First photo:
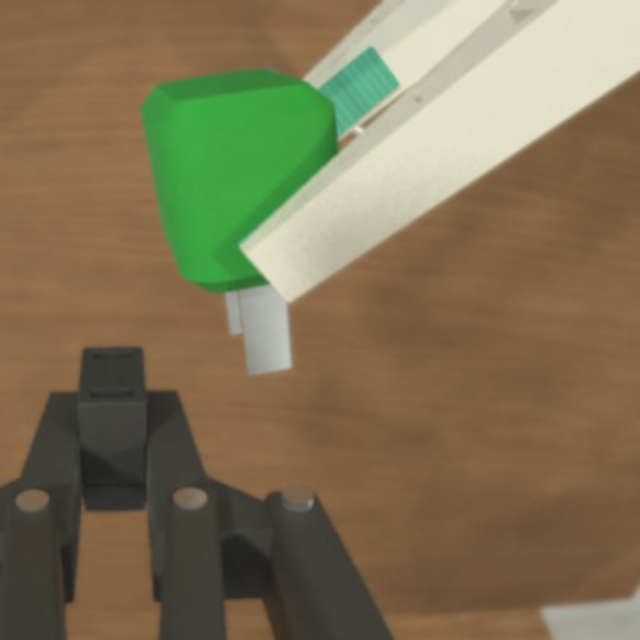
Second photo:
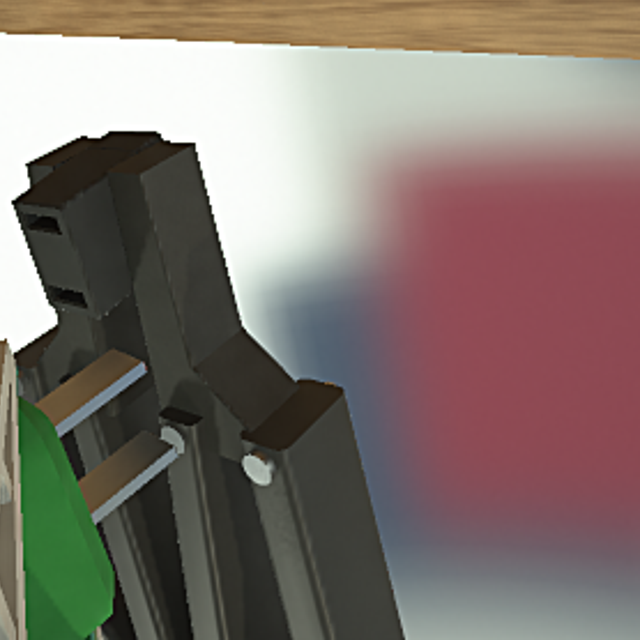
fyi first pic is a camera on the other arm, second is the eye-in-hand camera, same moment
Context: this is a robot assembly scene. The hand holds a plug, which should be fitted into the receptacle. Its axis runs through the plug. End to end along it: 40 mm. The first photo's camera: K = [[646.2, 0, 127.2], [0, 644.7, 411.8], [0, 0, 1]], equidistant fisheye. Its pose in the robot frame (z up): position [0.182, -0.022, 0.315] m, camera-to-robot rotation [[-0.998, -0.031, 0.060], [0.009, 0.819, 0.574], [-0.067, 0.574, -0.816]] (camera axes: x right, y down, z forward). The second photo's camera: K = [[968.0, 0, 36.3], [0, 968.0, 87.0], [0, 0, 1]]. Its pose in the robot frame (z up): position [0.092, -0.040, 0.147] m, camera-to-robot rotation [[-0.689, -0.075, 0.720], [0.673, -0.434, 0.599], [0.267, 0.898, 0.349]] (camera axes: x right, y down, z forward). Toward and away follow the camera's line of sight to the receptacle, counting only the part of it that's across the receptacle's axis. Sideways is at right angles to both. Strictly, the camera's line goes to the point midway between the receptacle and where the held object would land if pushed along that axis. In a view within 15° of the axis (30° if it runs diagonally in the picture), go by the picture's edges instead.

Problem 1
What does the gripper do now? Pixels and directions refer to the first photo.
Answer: Tilt the plug's rear end 10° to the right, pivoting on its tip. Turn it 3° clockwise, as seen from its rear end. Shift the plug 23.4 mm to the left and 8.6 mm further from the camera. Then push it straight in.
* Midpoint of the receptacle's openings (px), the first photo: (112, 372)
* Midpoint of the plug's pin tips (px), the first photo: (258, 350)
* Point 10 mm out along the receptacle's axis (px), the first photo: (111, 320)
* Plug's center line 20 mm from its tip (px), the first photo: (244, 225)
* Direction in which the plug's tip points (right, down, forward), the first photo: [0.19, 0.81, 0.56]
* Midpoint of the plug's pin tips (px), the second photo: (147, 400)
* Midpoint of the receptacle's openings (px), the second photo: (54, 260)
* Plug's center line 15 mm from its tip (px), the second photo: (55, 470)
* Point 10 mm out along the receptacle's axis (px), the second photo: (7, 297)
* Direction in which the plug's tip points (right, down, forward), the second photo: [0.79, -0.42, 0.46]
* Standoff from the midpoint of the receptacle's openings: 10.2 mm
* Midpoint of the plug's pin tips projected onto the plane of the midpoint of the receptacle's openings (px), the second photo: (193, 353)
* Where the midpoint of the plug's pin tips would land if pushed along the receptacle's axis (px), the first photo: (252, 406)

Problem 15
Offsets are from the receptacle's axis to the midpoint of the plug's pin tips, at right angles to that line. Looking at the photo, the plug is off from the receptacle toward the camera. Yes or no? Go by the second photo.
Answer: Yes

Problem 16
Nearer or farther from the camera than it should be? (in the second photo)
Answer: nearer
